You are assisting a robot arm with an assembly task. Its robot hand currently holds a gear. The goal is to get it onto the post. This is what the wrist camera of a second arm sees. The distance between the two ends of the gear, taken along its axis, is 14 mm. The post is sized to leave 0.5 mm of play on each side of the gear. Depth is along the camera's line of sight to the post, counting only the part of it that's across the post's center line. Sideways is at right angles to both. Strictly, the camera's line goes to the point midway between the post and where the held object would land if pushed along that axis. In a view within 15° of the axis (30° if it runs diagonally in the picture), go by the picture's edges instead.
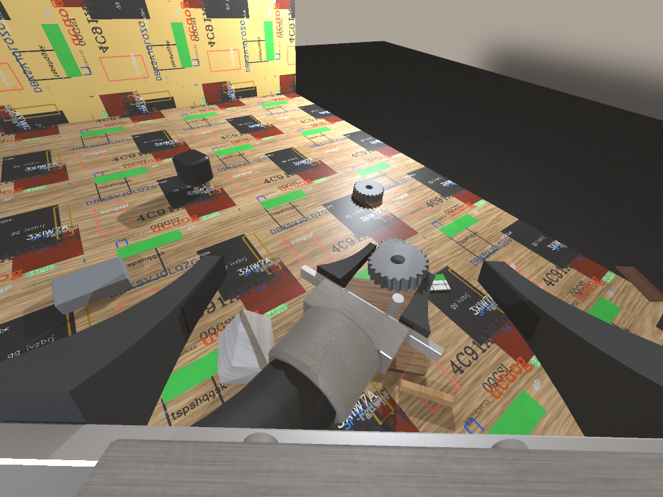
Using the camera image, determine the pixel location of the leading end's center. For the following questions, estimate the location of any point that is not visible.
[397, 271]
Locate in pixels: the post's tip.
[398, 298]
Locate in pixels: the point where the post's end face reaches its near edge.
[396, 302]
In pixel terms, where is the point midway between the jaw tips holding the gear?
[400, 260]
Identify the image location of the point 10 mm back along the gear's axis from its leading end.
[397, 262]
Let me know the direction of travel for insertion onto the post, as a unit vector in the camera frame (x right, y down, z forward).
[-0.07, 0.70, 0.71]
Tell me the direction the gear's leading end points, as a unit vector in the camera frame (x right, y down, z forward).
[0.10, 0.78, 0.62]
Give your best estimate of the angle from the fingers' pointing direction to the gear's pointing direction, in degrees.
90 degrees
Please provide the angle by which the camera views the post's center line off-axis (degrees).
40 degrees
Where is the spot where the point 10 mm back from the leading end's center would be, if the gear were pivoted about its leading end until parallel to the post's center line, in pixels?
[399, 263]
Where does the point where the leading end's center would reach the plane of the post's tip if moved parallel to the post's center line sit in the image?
[388, 294]
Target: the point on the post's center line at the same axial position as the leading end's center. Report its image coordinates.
[407, 274]
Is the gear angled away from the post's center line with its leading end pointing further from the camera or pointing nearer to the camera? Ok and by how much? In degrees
nearer, 2 degrees
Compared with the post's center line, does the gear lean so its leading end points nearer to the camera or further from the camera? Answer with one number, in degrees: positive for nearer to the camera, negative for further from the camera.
2
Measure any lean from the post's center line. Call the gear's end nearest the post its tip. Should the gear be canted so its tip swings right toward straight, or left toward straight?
Left
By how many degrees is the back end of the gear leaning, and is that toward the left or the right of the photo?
11°, toward the left.
